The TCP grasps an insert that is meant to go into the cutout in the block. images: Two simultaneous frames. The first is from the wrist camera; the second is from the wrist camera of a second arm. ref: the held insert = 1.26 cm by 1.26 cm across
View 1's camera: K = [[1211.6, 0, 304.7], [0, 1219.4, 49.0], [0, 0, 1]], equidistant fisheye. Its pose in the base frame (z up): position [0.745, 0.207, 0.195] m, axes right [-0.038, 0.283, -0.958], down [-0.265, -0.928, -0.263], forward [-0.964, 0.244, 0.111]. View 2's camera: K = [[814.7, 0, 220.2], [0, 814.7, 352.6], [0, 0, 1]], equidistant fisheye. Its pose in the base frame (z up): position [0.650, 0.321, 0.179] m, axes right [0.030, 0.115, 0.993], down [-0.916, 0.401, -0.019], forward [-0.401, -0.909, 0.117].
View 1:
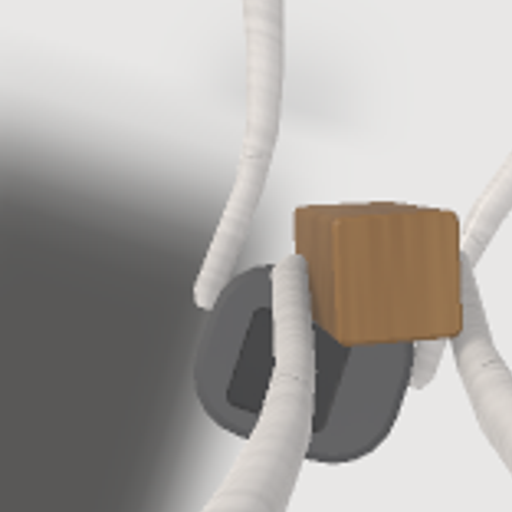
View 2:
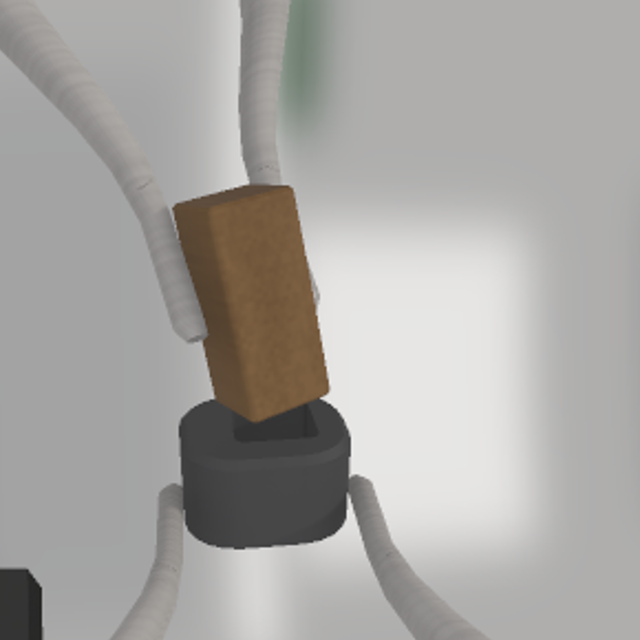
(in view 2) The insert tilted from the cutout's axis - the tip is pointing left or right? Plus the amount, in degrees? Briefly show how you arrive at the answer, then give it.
Tip at (272,397)
20 mm back along its center line: (244,260)
If it were straight, that would be at (271,260)
The difference has a component of 28.0 px left
At about 7.6 px/mm, that's 28.0 / 7.6 = 3.7 mm
Its rear end leans asin(3.7 / 20) = 11° that way, so its tip points right
Final answer: right, 11°

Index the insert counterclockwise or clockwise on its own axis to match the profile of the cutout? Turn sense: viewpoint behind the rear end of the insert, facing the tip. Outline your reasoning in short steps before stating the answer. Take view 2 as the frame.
Across its tip, its midline runs from (235,411) to (307,384)
Matched to the cutout, that would run from (231,406) to (312,388)
So it's rolled about 22° counterclockwise
Final answer: clockwise

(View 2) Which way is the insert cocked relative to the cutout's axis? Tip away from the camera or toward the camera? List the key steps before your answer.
If it were straight, the insert would be seen about 63° from end-on
It's seen about 68° from end-on
Its rear end leans 68 - 63 = 5° away from the camera, so its tip points toward the camera
Final answer: toward

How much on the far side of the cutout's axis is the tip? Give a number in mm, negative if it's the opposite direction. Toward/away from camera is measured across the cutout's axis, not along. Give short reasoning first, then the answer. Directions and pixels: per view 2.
Tip at (272,397), cutout at (272,419)
Gap along the axis ≈ 11.9 mm
Pushed straight in, it lands at (271,469)
Its miss has a component of 50.3 px toward the camera
Scale that way ≈ 3.26 px/mm
Offset = 50.3 / 3.26 = 15.4 mm
Final answer: -15.4

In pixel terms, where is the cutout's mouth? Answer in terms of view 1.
(289,370)

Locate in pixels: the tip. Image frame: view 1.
(346,255)

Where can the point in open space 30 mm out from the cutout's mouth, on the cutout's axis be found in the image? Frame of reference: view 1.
(289,373)

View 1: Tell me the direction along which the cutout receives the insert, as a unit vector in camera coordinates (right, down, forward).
[-0.02, 0.25, 0.97]

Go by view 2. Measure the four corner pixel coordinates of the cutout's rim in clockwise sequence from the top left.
(227,403), (305,398), (320,437), (235,442)

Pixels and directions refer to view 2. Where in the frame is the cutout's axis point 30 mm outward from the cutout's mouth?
(272,242)

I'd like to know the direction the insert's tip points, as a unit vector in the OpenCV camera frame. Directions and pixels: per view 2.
[0.20, 0.93, 0.31]

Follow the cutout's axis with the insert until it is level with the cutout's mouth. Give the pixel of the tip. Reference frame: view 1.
(342,263)

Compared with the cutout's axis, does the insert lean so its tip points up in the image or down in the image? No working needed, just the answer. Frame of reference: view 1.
up

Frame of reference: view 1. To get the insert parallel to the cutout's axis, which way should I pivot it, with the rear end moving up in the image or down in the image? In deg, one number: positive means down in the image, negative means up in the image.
-9
